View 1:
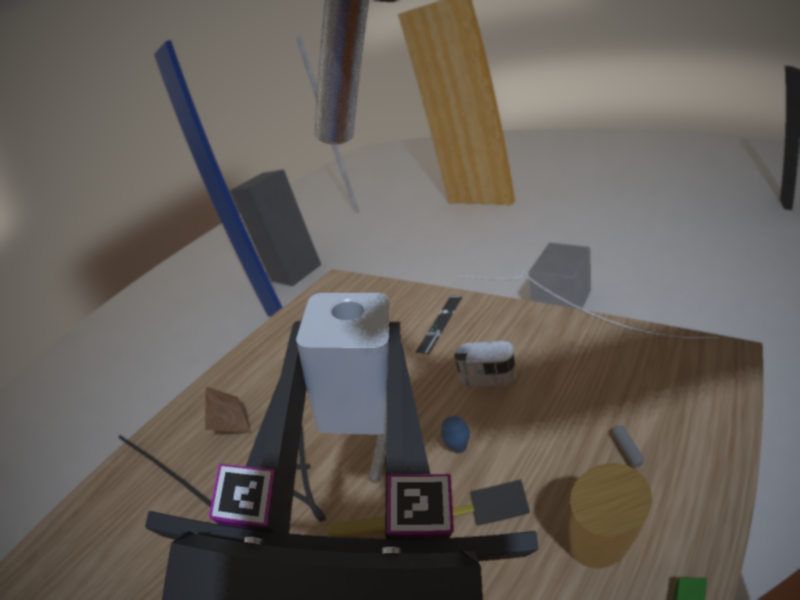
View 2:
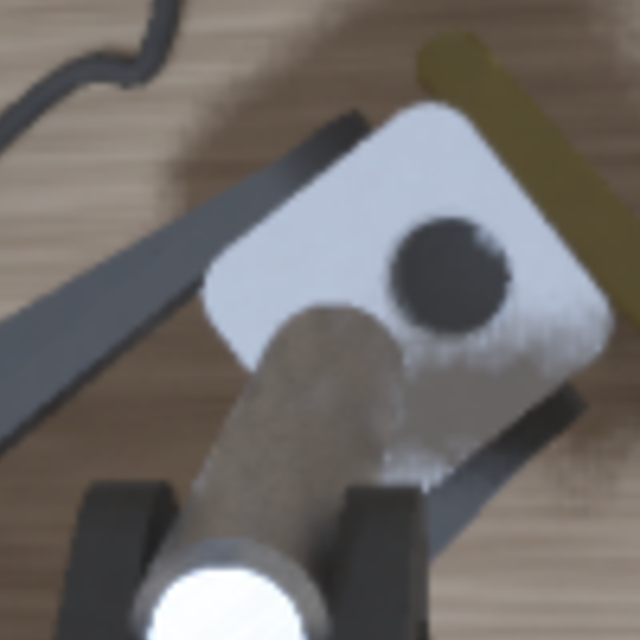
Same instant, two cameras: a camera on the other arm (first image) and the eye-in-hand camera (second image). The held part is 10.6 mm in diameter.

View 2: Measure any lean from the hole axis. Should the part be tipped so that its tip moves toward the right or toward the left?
Its tip should move toward the left.

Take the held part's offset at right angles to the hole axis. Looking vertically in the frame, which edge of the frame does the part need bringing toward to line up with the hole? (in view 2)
The top edge

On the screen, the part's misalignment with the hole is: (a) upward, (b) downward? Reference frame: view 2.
(b) downward

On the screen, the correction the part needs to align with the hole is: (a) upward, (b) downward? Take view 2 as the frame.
(a) upward

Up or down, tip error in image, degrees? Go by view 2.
Up 11.6°

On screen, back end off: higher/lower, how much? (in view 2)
Lower, 11.6°

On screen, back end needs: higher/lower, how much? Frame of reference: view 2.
Higher, 11.6°

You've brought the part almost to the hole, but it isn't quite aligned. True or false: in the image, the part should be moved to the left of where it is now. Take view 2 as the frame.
False

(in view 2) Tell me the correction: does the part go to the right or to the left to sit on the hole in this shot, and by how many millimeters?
To the right, 7 millimeters

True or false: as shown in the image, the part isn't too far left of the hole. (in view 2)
False
